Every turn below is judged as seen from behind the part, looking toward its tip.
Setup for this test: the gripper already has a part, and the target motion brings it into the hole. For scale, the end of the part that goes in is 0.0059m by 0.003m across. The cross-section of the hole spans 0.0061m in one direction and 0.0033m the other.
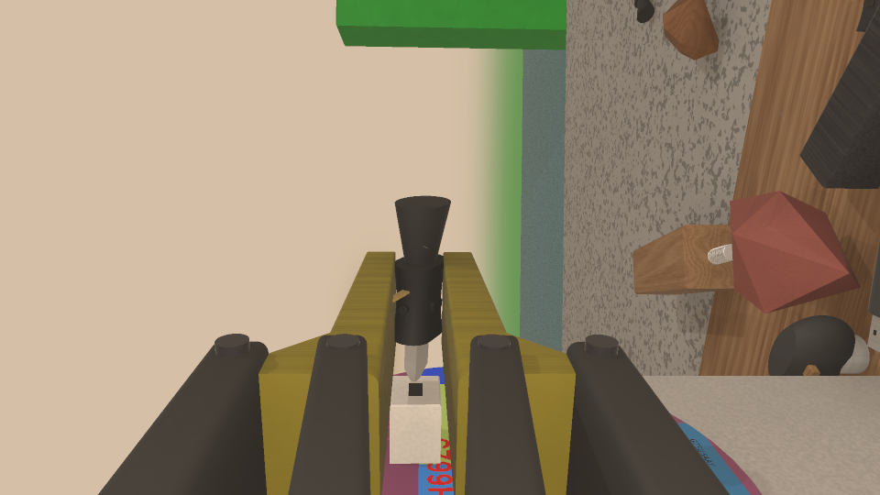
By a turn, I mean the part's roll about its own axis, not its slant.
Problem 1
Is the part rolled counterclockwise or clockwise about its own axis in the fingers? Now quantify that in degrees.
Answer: clockwise, 28°
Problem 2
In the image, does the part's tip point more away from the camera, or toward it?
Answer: away
